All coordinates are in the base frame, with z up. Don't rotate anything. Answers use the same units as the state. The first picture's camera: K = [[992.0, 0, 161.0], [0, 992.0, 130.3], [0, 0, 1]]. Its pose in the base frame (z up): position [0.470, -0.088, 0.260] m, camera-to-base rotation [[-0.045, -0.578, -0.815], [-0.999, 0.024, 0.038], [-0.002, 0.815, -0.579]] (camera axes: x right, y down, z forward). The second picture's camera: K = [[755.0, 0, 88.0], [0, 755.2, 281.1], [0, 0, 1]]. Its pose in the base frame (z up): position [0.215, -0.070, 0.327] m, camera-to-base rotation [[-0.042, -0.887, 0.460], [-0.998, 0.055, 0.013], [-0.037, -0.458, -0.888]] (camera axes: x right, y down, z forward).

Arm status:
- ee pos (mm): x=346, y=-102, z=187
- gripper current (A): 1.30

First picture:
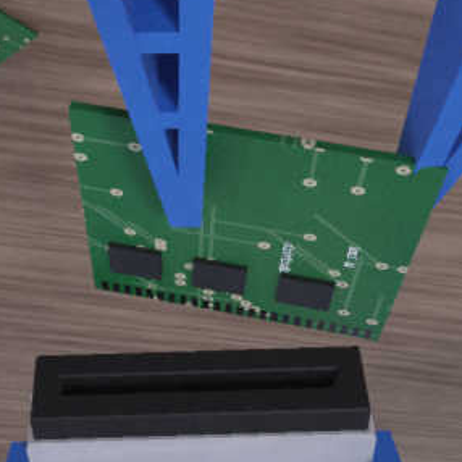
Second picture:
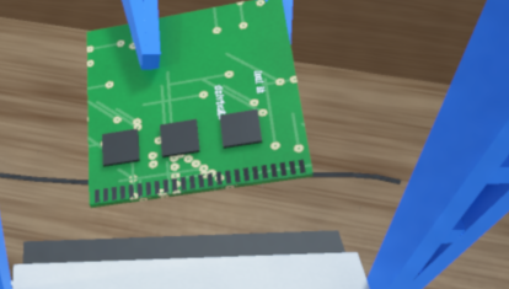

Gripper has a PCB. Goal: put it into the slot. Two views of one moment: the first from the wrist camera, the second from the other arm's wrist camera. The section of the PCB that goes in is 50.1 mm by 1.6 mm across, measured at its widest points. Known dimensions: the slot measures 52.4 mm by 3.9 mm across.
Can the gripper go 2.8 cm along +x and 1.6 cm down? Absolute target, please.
x=374, y=-102, z=171

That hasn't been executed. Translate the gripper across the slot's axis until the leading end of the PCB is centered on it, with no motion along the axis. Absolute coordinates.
x=346, y=-95, z=188
